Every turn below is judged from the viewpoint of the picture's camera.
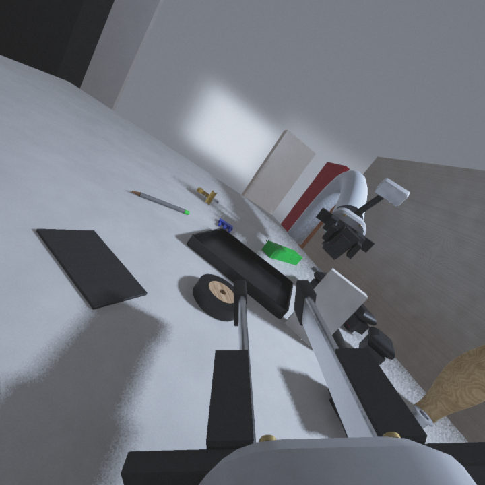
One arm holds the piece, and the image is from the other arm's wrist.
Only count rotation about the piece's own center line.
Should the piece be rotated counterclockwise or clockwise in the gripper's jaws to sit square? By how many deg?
9.7° counterclockwise
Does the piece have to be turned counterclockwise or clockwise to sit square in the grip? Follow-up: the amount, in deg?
9.7° counterclockwise
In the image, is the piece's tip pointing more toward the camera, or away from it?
toward
